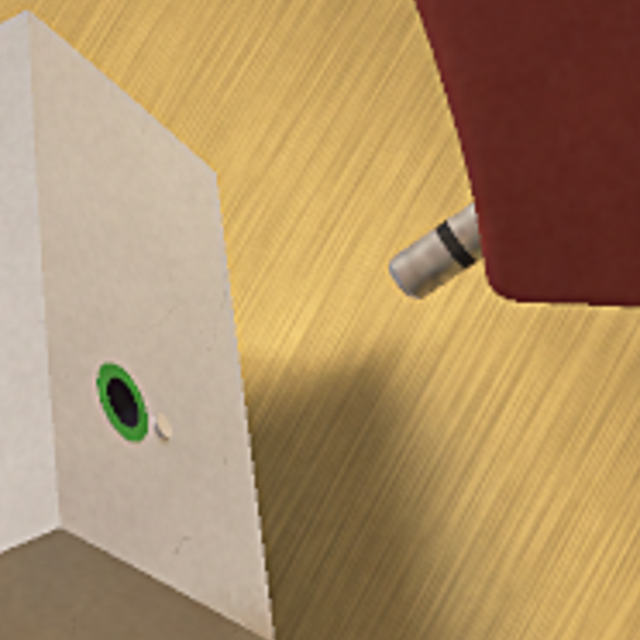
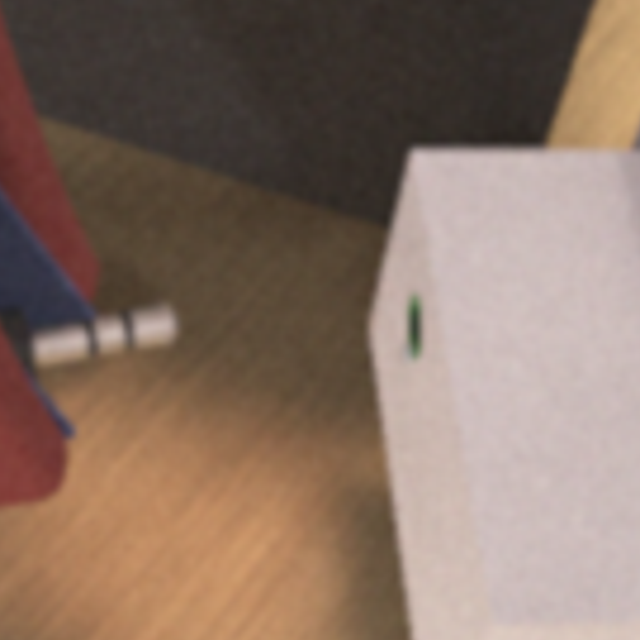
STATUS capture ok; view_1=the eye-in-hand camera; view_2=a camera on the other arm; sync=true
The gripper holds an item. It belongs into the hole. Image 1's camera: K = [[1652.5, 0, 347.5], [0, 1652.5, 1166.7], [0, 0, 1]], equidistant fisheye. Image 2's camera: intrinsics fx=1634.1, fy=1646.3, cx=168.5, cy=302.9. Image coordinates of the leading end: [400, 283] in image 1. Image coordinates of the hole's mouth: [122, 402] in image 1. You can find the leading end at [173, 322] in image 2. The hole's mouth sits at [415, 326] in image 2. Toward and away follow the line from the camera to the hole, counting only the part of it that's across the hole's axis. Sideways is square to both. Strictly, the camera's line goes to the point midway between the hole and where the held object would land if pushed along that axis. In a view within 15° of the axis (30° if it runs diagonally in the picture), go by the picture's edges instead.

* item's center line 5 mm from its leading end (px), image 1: [461, 241]
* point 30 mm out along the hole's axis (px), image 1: [507, 254]
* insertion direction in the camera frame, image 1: [-0.88, 0.15, 0.45]
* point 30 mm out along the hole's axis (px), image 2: [94, 330]
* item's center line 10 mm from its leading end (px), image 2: [68, 340]
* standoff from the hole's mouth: 22.7 mm
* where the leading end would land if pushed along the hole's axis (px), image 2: [417, 319]
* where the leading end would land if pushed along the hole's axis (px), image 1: [114, 397]

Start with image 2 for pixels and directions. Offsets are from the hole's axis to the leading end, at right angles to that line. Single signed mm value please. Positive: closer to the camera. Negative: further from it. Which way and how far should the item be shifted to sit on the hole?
-0.8

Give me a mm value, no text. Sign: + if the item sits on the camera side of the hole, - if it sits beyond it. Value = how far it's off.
0.8

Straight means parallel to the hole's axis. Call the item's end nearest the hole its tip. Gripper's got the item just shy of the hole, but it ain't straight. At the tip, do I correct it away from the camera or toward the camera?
Toward

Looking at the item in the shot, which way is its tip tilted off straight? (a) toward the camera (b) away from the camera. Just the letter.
b

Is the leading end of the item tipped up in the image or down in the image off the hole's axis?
up

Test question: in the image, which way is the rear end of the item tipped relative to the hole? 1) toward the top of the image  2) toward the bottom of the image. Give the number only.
2

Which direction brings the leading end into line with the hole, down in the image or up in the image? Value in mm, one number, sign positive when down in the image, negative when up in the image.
0.7

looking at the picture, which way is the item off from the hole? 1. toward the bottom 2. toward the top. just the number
2
